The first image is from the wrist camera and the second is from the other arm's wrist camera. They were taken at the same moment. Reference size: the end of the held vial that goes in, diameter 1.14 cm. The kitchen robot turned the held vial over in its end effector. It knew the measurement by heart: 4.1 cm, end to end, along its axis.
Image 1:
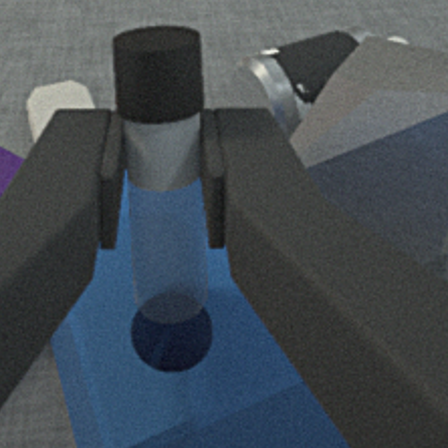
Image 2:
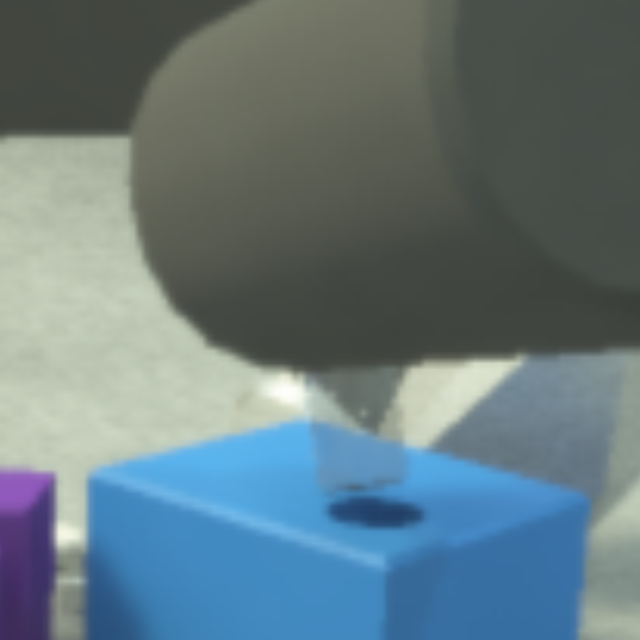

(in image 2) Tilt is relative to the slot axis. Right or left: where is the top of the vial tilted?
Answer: left
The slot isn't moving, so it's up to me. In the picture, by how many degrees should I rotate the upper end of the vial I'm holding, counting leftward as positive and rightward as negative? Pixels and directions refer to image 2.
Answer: -11°
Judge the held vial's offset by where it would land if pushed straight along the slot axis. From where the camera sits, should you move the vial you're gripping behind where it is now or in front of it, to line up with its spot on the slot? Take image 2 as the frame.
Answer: In front
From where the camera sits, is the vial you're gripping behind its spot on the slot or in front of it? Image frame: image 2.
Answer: Behind
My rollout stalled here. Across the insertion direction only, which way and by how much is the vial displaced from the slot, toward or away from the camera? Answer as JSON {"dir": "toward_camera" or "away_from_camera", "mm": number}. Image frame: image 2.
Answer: {"dir": "away_from_camera", "mm": 3}
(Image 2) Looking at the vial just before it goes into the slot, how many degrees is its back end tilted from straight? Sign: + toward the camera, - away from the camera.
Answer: -12°
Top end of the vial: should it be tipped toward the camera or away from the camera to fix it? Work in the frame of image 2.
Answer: toward
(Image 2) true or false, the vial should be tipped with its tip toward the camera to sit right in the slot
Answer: false
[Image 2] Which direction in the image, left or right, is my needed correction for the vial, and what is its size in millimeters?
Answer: Right, 1 mm
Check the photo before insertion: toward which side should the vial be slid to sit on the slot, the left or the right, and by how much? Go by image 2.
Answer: The right, 1 mm
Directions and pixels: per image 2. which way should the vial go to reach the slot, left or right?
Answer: right
